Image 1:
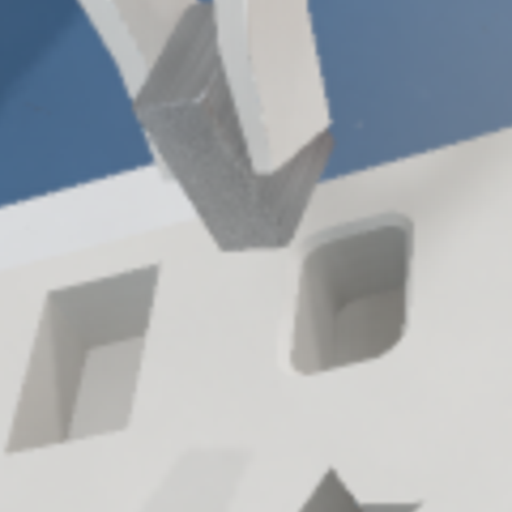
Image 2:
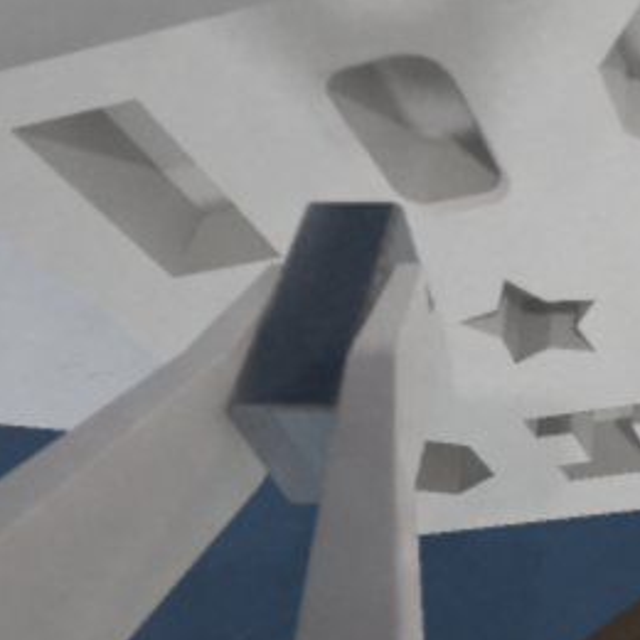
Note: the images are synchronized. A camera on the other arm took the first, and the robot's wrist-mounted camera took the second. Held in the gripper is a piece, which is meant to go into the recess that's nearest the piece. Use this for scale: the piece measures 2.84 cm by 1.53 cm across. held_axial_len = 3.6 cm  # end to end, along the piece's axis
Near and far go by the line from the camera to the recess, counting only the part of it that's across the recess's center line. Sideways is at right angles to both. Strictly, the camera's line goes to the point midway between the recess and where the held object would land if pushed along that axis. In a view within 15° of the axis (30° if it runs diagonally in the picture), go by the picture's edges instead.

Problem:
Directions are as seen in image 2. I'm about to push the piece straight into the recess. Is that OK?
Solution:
Not yet. Twist the piece 15° counterclockwise, as seen from its rear end. Then guide it straight in.
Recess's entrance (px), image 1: (346, 291)
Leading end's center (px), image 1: (279, 196)
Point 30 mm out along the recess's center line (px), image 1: (282, 182)
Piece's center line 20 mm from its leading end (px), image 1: (233, 117)
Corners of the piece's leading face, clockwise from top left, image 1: (270, 148), (335, 142), (288, 247), (221, 252)
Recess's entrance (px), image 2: (416, 142)
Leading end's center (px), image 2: (374, 256)
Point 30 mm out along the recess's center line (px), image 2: (379, 266)
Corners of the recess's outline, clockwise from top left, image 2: (309, 83), (429, 55), (509, 195), (405, 215)
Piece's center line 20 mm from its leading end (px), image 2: (343, 359)
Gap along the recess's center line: 27 mm
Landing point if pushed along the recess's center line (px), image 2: (408, 145)
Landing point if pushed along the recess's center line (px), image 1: (337, 294)
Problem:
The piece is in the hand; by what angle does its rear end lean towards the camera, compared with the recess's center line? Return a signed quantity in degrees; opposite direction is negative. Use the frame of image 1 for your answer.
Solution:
0
